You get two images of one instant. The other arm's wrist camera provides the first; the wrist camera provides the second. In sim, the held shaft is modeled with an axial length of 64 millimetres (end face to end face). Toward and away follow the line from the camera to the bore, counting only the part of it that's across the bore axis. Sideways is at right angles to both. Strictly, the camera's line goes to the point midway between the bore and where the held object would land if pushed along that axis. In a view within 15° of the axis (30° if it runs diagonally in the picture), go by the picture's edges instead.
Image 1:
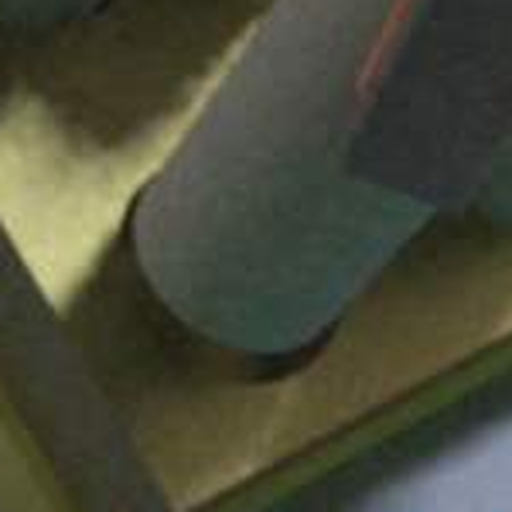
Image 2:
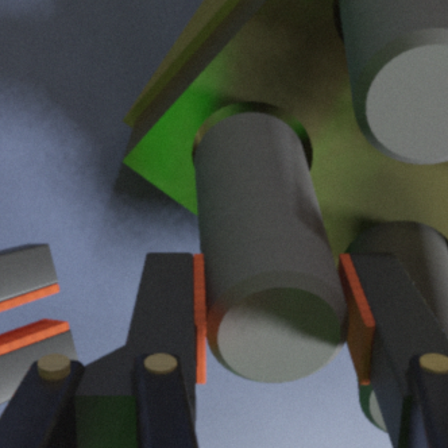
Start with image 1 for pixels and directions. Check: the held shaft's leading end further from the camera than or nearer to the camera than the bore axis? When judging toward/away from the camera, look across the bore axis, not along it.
nearer
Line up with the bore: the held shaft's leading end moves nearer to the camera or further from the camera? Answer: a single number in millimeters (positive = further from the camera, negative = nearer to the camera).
1
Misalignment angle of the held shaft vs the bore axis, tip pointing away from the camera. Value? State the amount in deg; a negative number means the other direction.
-6.2
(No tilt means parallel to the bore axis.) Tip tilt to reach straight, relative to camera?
6.2° away from the camera.
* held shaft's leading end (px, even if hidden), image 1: (232, 261)
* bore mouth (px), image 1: (233, 268)
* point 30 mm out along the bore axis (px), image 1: (349, 148)
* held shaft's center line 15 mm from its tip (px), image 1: (290, 190)
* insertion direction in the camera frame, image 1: [-0.40, 0.32, 0.86]
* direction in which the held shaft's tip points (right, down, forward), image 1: [-0.43, 0.42, 0.80]
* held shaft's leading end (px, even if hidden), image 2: (248, 157)
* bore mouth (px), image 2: (252, 156)
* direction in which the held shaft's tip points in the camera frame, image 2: [-0.02, -0.53, 0.85]
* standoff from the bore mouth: 3 mm
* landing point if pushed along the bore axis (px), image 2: (248, 152)
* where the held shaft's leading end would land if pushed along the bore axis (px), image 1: (223, 270)
